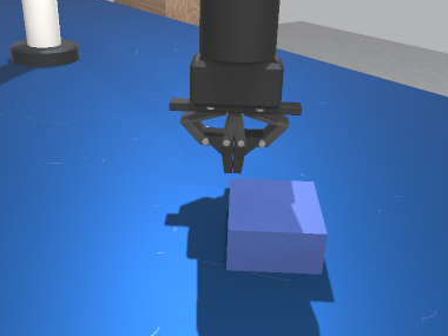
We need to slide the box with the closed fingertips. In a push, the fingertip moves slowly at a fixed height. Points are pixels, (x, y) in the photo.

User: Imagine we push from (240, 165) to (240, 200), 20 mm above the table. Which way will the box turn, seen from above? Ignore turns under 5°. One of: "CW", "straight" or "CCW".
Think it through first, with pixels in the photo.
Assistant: In the photo, it goes mostly down.
The center of mass is at (272, 222). Projected to the push's height, it's at (273, 214).
The push's line passes left of the center of mass.
Pushing down, left of the center of mass, turns it counterclockwise.
Answer: CCW
